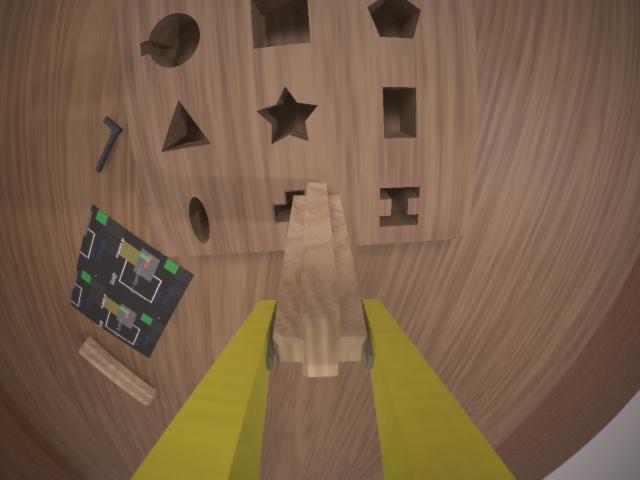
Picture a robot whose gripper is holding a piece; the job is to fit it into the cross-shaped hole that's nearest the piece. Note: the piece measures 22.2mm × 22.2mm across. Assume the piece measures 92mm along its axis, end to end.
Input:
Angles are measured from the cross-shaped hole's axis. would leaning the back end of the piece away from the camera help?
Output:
no
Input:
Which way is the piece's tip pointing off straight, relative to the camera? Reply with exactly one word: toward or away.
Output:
toward
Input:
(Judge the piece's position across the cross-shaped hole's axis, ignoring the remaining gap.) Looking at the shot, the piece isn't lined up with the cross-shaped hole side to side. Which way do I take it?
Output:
Left
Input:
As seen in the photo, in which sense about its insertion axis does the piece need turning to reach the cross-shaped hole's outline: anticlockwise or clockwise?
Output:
anticlockwise
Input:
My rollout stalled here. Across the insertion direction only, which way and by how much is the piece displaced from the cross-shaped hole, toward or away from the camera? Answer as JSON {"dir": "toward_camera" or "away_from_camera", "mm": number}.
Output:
{"dir": "toward_camera", "mm": 6.9}
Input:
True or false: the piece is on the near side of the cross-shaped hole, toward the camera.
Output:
True
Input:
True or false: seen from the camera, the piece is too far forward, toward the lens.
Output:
True
